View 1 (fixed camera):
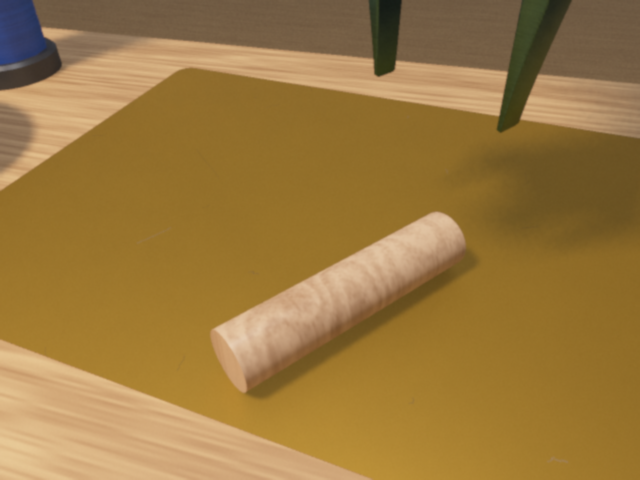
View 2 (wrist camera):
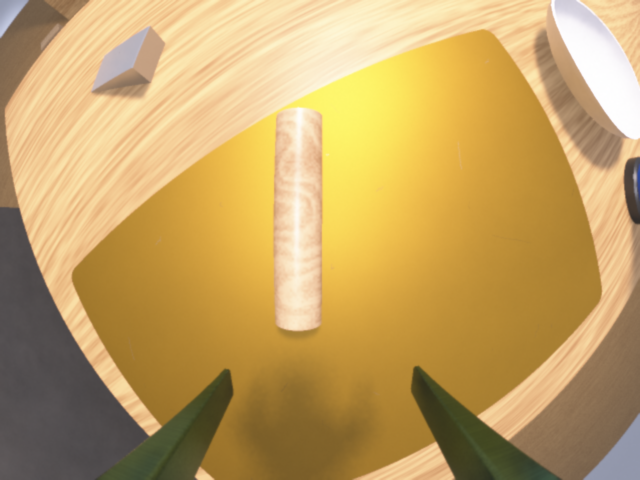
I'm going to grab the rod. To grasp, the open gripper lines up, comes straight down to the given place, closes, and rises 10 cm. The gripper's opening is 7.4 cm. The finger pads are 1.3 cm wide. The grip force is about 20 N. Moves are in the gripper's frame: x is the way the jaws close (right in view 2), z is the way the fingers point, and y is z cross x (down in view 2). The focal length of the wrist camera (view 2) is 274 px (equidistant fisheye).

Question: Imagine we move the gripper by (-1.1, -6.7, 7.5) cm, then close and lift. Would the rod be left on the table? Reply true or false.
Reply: false
